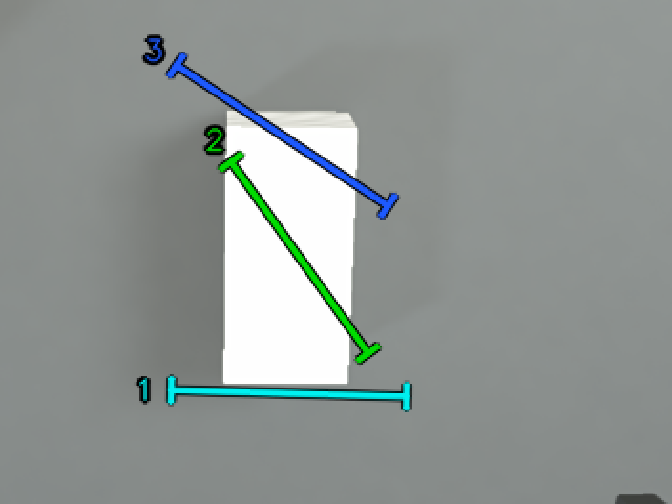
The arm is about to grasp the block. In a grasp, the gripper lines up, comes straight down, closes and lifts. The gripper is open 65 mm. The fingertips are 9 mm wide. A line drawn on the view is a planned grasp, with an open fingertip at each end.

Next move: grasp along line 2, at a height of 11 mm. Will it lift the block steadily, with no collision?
No
